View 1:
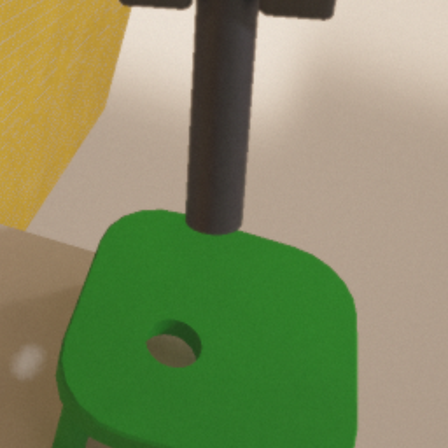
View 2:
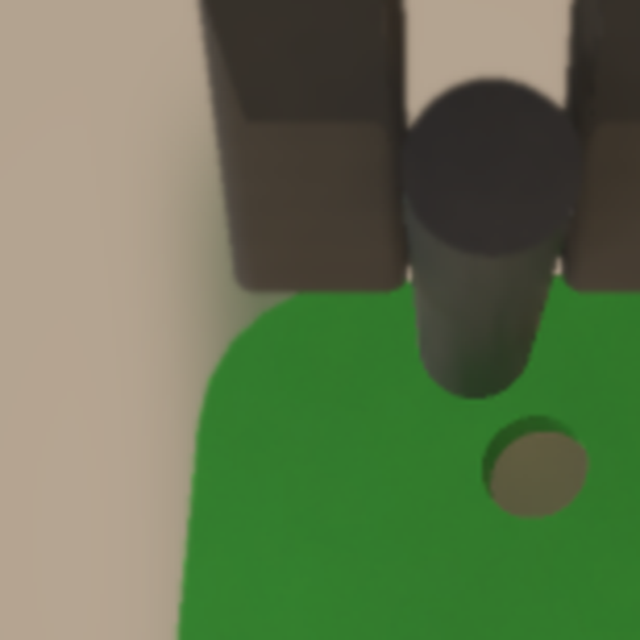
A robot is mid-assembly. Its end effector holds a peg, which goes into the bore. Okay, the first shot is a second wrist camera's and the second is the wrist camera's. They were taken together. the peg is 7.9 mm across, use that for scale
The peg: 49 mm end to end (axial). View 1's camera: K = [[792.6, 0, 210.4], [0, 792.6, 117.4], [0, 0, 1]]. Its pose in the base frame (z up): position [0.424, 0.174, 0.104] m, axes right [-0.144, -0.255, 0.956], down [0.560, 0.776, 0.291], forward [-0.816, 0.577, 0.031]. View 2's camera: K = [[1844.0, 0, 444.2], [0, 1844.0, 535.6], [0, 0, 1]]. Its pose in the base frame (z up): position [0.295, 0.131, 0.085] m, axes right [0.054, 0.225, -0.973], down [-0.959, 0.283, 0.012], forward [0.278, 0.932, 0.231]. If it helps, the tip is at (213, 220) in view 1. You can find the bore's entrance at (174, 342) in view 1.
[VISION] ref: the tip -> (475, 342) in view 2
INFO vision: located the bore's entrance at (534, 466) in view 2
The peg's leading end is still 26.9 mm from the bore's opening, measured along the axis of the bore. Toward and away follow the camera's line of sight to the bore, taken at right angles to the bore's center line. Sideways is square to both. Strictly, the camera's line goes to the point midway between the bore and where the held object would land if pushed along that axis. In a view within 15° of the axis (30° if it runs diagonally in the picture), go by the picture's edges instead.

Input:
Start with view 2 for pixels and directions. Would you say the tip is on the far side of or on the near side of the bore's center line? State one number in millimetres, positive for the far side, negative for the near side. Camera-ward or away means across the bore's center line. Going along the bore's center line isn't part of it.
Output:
-0.4
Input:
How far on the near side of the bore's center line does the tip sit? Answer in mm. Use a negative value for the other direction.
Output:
0.4
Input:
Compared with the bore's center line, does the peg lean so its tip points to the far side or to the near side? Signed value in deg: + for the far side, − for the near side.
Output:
18
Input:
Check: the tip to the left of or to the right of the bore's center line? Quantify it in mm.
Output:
0.6 mm right
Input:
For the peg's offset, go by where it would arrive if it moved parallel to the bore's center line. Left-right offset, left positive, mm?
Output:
-0.6 mm
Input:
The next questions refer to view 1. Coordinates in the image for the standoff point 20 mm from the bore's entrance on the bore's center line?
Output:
(206, 256)
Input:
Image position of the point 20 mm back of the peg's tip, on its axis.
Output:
(222, 81)
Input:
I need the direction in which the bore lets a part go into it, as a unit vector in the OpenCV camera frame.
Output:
[-0.25, 0.78, 0.58]
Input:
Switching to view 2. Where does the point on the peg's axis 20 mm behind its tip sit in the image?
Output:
(480, 289)
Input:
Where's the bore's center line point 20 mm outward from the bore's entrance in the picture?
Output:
(484, 379)
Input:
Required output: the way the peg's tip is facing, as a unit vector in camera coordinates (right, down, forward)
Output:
[0.00, 0.05, 1.00]
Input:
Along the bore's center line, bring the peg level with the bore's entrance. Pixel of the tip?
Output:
(543, 466)
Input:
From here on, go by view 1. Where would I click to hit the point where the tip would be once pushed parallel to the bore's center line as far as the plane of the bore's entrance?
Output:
(169, 341)
